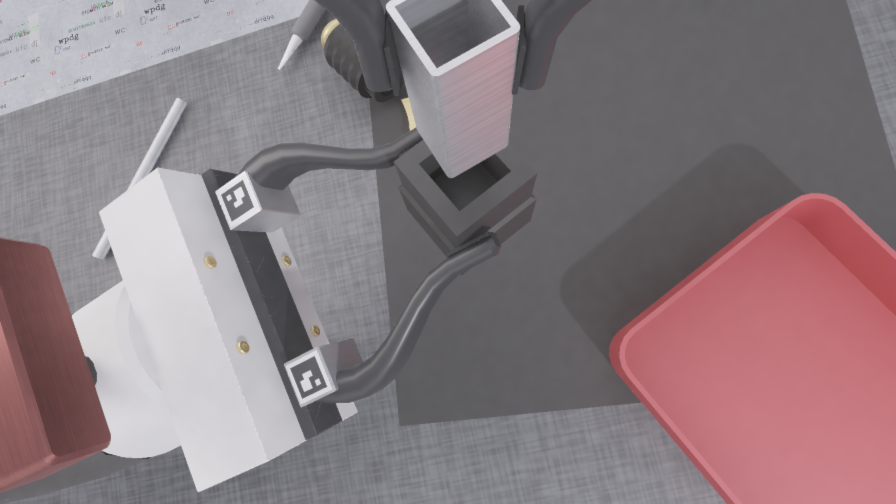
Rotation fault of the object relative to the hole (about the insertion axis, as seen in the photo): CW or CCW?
CW
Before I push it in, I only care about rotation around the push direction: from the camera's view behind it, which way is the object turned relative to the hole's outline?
Clockwise
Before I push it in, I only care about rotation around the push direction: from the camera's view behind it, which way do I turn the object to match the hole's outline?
Counterclockwise
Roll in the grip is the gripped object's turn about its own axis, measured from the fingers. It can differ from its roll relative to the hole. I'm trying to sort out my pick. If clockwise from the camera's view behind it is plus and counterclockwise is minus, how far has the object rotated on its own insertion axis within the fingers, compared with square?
-31°
